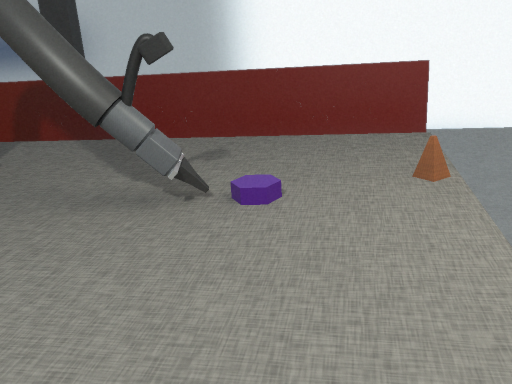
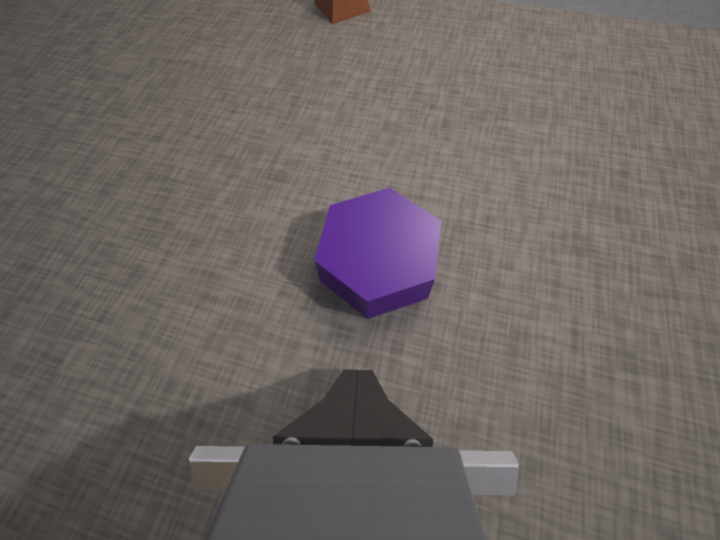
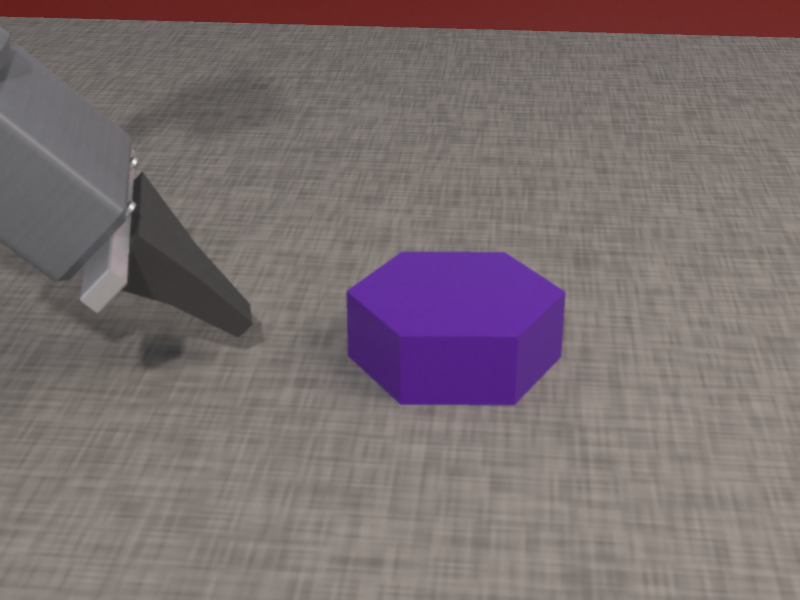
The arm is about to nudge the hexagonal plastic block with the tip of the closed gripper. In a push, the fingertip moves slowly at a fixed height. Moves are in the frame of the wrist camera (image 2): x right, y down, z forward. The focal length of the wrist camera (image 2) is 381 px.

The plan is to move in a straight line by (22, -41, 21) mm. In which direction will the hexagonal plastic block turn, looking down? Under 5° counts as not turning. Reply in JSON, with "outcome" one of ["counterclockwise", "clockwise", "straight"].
{"outcome": "counterclockwise"}
